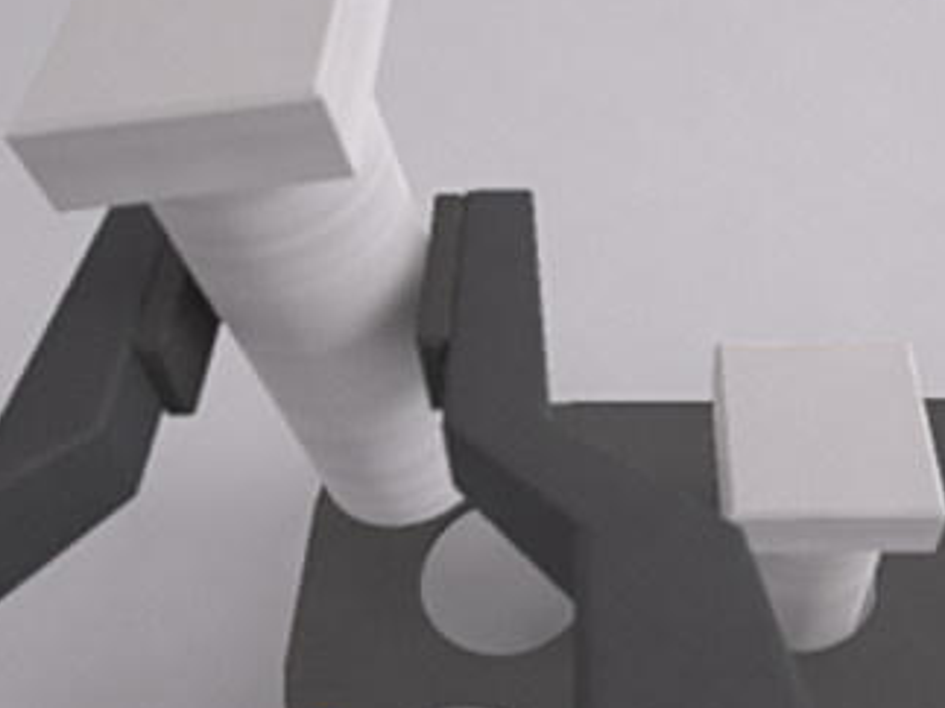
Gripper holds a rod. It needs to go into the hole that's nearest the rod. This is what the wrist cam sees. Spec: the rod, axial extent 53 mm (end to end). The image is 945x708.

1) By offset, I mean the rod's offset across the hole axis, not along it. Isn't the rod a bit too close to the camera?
No
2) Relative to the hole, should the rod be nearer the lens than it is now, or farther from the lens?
Nearer
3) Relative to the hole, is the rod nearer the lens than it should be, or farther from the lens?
Farther
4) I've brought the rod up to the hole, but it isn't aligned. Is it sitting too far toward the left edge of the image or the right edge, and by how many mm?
The left edge, 7 mm
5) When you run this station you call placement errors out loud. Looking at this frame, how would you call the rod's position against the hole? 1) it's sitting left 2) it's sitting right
1
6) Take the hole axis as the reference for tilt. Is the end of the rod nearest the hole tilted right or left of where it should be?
right
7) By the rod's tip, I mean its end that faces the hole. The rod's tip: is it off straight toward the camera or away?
Toward, by 2°.
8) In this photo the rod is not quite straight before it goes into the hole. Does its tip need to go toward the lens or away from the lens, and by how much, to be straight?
Away from the lens, 2°
